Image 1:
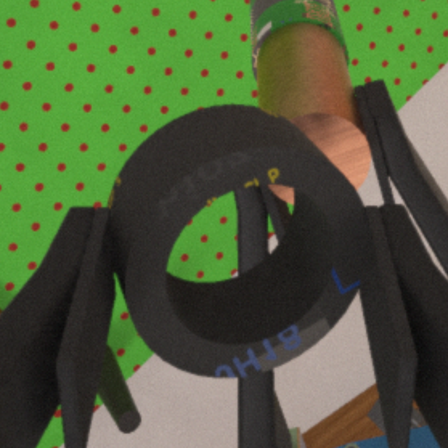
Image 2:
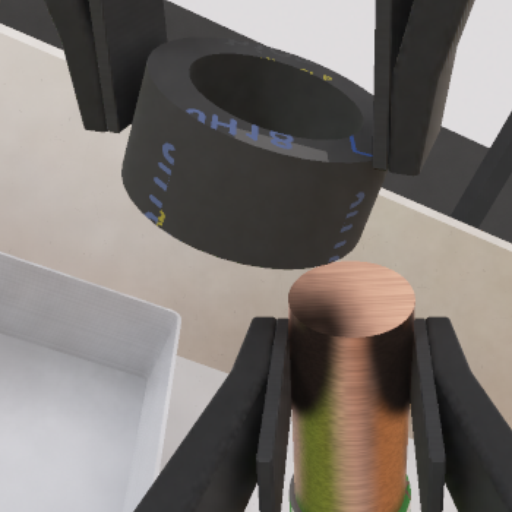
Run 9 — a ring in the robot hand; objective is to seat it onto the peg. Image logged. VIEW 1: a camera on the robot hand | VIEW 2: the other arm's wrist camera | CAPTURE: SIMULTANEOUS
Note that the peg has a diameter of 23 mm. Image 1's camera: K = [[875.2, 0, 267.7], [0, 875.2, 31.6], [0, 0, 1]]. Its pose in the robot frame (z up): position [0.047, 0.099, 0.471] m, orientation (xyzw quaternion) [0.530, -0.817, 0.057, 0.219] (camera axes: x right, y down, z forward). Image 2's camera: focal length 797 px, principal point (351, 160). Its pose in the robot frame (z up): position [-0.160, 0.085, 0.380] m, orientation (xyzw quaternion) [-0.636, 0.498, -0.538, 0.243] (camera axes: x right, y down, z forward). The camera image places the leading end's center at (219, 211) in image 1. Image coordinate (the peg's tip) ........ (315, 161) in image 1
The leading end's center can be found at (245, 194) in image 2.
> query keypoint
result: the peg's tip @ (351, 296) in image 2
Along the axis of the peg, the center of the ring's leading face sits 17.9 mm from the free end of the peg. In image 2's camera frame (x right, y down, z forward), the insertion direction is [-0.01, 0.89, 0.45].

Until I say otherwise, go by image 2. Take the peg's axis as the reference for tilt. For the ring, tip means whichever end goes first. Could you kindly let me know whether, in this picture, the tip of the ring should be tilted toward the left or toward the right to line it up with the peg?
The tip should be tilted toward the right.

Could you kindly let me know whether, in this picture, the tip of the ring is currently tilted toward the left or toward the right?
The tip is tilted toward the left.

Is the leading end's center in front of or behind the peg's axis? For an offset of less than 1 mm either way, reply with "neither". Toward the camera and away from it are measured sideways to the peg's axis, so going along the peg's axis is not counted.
behind

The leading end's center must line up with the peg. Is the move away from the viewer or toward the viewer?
toward
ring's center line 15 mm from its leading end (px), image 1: (244, 251)
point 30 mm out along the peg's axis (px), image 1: (329, 250)
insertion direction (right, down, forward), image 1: [-0.03, -0.39, 0.92]
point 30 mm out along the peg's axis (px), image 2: (352, 147)
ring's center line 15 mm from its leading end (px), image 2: (269, 120)
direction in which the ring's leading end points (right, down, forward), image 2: [-0.33, 0.85, 0.42]
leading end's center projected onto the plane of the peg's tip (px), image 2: (250, 277)
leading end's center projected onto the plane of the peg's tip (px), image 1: (221, 161)

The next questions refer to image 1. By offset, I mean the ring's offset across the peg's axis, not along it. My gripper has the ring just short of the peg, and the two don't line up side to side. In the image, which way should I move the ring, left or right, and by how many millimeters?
Right, 19.7 mm
